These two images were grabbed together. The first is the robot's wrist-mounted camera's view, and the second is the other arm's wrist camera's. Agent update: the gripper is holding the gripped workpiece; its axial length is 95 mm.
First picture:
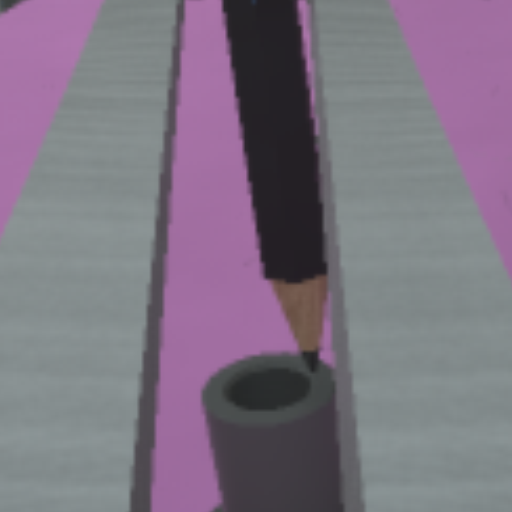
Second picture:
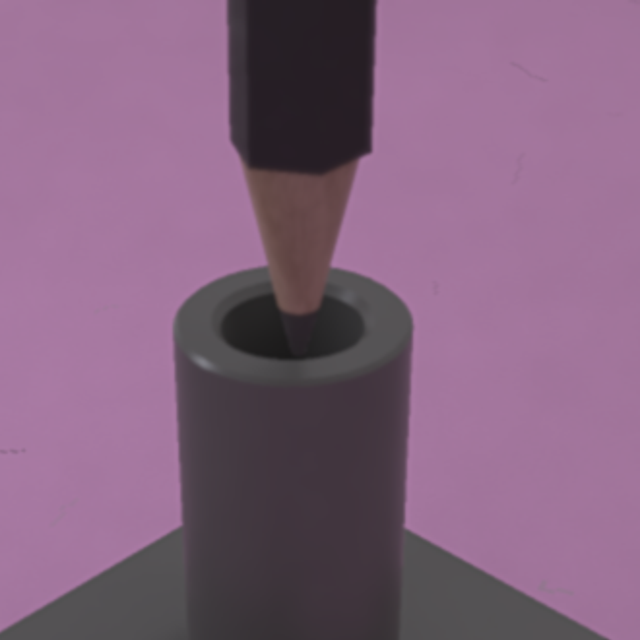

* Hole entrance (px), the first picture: [269, 385]
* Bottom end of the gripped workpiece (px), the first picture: [313, 370]
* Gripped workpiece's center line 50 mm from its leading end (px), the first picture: [266, 45]
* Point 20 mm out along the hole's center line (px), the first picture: [250, 265]
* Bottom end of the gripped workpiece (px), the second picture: [298, 352]
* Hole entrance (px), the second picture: [292, 318]
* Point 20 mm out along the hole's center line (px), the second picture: [291, 86]
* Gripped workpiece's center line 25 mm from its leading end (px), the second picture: [300, 44]
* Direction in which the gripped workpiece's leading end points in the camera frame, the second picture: [0.04, 0.82, 0.58]
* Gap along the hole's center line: 0.8 mm
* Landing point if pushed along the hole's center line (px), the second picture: [298, 360]
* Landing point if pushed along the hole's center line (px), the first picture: [314, 375]

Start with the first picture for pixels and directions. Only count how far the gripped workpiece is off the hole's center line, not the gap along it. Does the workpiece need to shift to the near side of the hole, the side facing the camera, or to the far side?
near

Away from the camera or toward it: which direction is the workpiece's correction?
Toward the camera.

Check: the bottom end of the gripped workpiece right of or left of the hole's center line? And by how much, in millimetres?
Right, 6.6 mm

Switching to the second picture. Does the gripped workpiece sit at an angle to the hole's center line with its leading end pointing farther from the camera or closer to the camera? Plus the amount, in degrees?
0°
